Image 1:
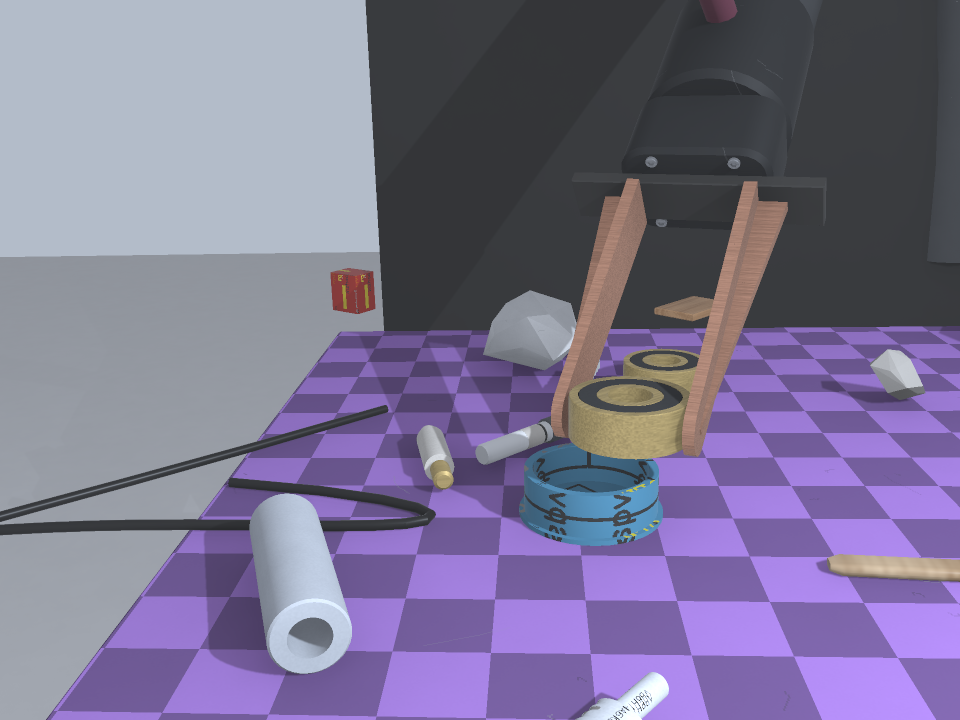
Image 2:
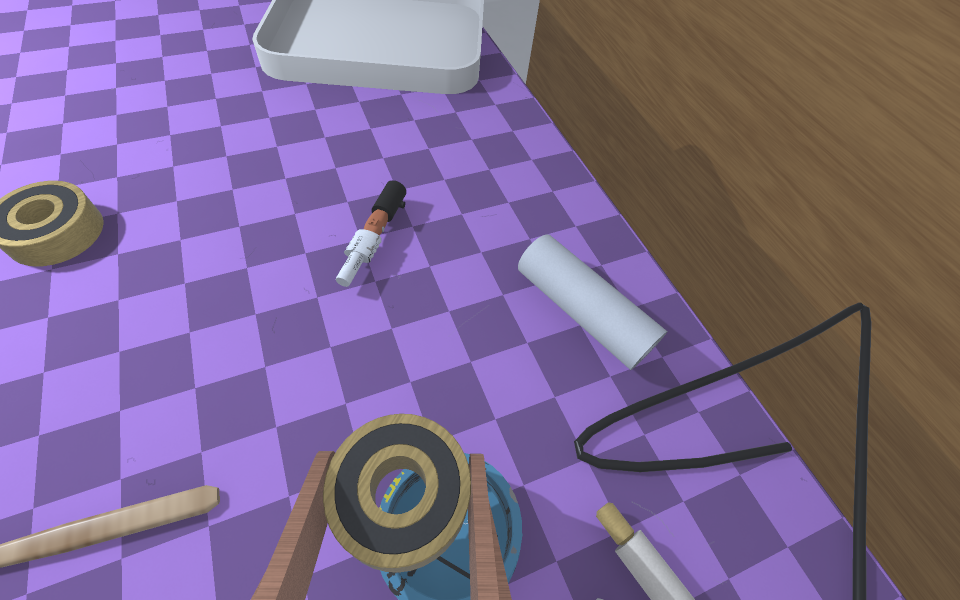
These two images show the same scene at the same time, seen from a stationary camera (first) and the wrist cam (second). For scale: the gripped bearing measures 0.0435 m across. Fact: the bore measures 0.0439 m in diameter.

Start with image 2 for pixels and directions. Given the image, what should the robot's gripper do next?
Shift the gripped bearing 16.2 mm right and 6.1 mm down in the image. Then slide it straight in.
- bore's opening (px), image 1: (590, 467)
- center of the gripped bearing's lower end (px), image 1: (628, 435)
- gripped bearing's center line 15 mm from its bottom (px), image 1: (629, 396)
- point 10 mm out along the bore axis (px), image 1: (591, 442)
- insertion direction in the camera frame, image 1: [0.02, 0.96, 0.29]
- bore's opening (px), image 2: (449, 525)
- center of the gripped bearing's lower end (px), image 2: (401, 495)
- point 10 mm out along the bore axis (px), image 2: (450, 520)
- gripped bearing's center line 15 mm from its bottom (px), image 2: (398, 484)
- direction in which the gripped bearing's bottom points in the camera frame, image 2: [-0.07, 0.55, 0.83]
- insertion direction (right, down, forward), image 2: [-0.07, 0.55, 0.83]
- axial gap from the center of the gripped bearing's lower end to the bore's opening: 17.6 mm
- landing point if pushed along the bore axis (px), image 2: (404, 505)
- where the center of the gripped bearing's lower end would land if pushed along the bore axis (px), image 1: (627, 480)

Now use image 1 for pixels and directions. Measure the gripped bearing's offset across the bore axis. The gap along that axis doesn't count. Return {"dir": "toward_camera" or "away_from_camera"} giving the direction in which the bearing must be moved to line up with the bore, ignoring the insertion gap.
{"dir": "away_from_camera"}

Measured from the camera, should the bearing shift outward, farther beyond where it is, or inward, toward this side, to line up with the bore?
Outward
